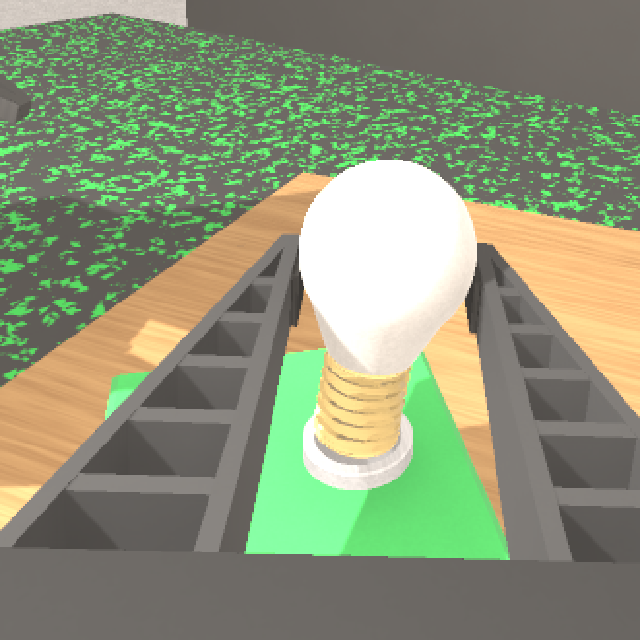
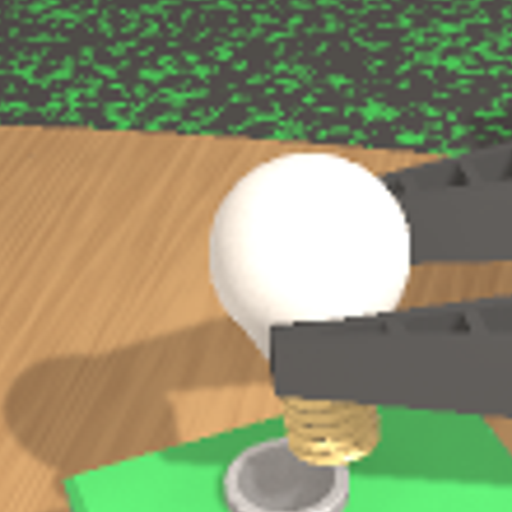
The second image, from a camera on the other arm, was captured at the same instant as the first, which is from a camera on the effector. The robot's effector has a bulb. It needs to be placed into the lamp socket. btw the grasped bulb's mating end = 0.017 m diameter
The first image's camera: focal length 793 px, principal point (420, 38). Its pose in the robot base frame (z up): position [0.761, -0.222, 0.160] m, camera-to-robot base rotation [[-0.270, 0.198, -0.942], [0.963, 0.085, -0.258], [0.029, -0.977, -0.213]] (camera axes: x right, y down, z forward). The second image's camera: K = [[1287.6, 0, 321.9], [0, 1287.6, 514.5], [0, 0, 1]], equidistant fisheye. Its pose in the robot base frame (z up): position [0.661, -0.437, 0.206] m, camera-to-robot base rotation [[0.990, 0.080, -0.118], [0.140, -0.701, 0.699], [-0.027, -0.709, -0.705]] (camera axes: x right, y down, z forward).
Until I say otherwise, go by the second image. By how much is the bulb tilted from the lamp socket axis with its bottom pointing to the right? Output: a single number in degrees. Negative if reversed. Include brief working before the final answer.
Bottom at (334, 440)
50 mm back along its center line: (299, 180)
If it were straight, that would be at (328, 198)
The difference has a component of 27.0 px to the left
At about 6.41 px/mm, that's 27.0 / 6.41 = 4.2 mm
Its back end leans asin(4.2 / 50) = 5° that way, so its bottom points to the right
Answer: 5
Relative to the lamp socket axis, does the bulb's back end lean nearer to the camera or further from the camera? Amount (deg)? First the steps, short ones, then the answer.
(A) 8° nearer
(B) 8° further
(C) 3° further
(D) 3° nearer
Bottom at (334, 440)
50 mm back along its center line: (299, 180)
If it were straight, that would be at (328, 198)
The difference has a component of 22.4 px further from the camera
At about 3.21 px/mm, that's 22.4 / 3.21 = 7.0 mm
Its back end leans asin(7.0 / 50) = 8° that way, so its bottom points nearer to the camera
Answer: B
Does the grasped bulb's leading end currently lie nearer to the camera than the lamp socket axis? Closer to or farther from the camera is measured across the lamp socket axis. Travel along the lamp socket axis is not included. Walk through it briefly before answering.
The second image: bottom at (334, 440), lamp socket at (286, 477)
The first image: bottom at (355, 431), lamp socket at (358, 433)
Let g be the gap along the axis, d the offset away from the second image's camera, and s the offset to the right in the second image
s ≈ 8.9 mm
In the second image it looks 6.1 mm out along the axis: 0.73 g + 0.68 d - 0.02 s = 6.1
In the first image it looks -0.5 mm across the axis (right is positive): 0.99 d - 0.16 s = -0.5
Solving: g = 7.7 mm, d = 0.9 mm
Answer: no
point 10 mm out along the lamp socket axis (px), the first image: (358, 389)
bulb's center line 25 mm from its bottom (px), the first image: (377, 309)
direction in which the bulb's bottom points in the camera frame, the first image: [-0.18, 0.97, 0.14]
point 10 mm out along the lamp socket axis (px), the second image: (284, 436)
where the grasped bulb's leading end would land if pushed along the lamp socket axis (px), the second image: (335, 472)
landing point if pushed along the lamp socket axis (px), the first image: (355, 465)
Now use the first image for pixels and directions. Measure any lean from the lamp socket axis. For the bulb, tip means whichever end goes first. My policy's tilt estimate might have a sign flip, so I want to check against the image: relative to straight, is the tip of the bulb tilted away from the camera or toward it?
The tip is tilted toward the camera.
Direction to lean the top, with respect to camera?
Toward the camera.
